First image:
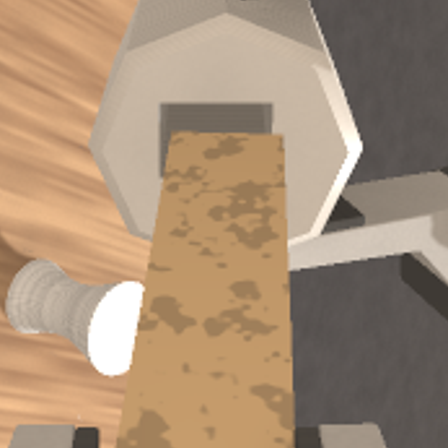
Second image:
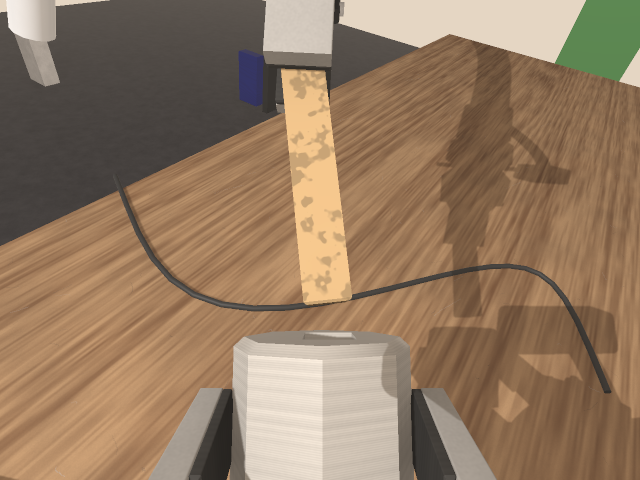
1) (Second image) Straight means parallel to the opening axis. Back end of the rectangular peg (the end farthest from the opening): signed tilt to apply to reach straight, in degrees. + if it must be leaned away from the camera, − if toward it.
-2°
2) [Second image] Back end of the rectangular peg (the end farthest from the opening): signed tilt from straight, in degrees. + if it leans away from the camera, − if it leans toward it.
2°
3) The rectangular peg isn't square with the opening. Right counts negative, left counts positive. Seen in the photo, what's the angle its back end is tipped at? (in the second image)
6°
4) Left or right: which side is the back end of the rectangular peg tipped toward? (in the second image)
Left
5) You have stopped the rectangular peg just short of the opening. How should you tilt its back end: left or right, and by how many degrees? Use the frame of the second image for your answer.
Right, 6°
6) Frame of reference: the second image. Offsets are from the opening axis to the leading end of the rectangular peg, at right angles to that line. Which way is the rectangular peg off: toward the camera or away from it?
Toward the camera, 1.7 mm.
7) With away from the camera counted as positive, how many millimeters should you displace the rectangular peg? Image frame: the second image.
1.7 mm
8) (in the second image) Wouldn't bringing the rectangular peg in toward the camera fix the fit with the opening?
No
